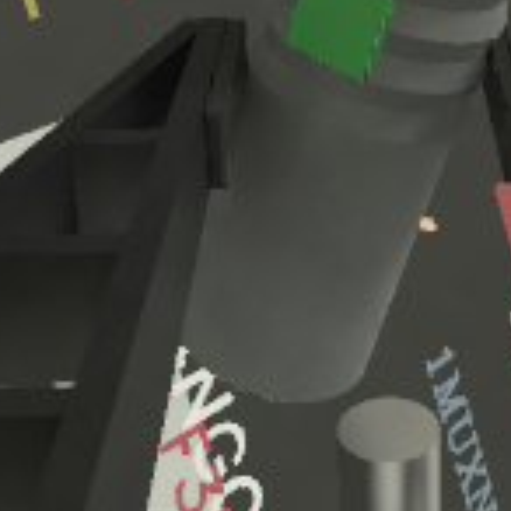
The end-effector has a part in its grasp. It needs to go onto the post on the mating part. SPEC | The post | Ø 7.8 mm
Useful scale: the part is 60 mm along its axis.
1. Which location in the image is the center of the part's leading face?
(270, 336)

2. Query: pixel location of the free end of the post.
(388, 429)

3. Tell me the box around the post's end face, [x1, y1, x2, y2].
[337, 397, 439, 462]

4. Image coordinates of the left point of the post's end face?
(337, 431)

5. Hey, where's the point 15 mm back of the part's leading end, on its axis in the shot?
(327, 171)

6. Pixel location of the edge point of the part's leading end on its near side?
(266, 401)

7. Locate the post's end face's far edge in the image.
(386, 397)

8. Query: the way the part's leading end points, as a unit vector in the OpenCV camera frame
[-0.31, 0.88, 0.36]

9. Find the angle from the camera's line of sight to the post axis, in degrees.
53

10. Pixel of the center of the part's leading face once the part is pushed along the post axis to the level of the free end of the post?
(273, 410)

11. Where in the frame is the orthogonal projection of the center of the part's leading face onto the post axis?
(388, 354)

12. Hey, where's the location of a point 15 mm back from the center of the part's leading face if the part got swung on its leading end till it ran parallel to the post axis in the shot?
(262, 159)

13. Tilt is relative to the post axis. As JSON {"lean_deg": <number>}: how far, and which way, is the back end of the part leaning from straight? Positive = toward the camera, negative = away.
{"lean_deg": 3}

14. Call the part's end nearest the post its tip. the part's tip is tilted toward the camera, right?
no

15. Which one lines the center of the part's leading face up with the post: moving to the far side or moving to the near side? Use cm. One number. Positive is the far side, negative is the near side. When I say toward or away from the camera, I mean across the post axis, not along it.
-0.30

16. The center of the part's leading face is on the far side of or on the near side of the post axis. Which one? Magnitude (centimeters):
0.30 cm to the far side

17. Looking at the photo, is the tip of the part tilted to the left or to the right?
To the left.

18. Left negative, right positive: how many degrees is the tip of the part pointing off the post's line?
-18°
